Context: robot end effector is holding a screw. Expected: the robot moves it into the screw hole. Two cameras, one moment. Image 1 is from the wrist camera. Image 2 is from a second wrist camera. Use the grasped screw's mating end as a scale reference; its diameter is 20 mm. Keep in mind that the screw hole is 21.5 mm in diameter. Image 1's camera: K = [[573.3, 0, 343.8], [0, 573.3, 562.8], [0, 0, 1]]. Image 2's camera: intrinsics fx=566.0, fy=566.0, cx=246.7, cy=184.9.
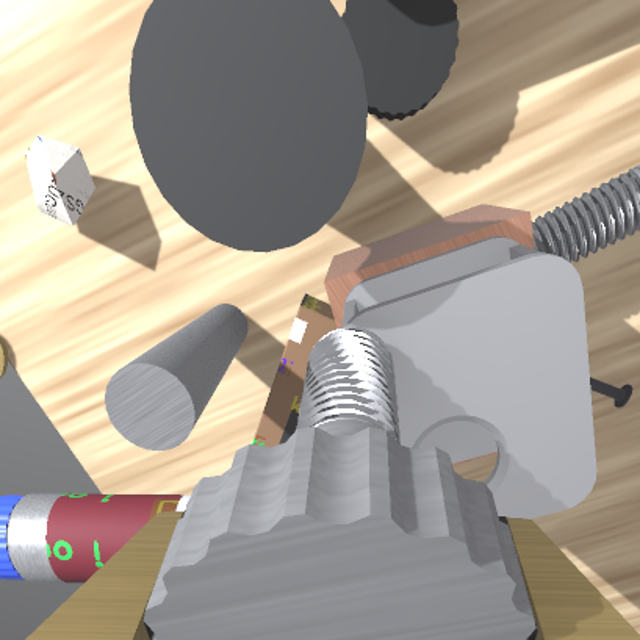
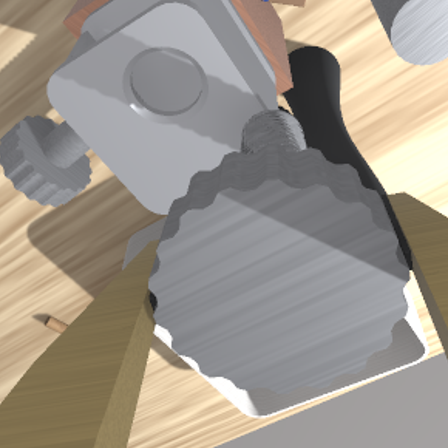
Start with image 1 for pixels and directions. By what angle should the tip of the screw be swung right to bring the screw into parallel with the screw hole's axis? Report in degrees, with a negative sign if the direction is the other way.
-3

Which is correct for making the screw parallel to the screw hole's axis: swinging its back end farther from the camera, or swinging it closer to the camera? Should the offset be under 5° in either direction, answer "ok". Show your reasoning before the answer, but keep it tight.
Tip at (350, 368)
50 mm back along its center line: (345, 505)
If it were straight, that would be at (345, 455)
The difference has a component of 51.6 px farther from the camera
At about 5.78 px/mm, that's 51.6 / 5.78 = 8.9 mm
Its back end leans asin(8.9 / 50) = 10° that way, so its tip points closer to the camera
Final answer: closer

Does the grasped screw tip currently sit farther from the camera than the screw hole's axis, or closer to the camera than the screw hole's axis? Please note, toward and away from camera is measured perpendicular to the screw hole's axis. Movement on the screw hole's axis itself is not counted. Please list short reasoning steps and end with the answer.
Image 1: tip at (350, 368), screw hole at (458, 464)
Image 2: tip at (272, 138), screw hole at (165, 87)
Let g be the gap along the axis, d the offset away from image 1's camera, and s the offset to the right in image 1
s ≈ -20.5 mm
In image 1 it looks -29.0 mm out along the axis: 0.43 g + 0.89 d + 0.14 s = -29.0
In image 2 it looks 7.2 mm out along the axis: 0.46 g - 0.64 d + 0.62 s = 7.2
Solving: g = 1.5 mm, d = -30.1 mm
Final answer: closer
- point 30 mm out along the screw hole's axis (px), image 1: (478, 523)
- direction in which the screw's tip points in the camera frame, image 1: [0.03, -0.70, 0.72]
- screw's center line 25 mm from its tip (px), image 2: (274, 171)
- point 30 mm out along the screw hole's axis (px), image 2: (153, 140)
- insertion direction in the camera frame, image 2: [-0.01, -0.59, 0.81]
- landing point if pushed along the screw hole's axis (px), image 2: (272, 135)
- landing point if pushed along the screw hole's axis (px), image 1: (350, 366)
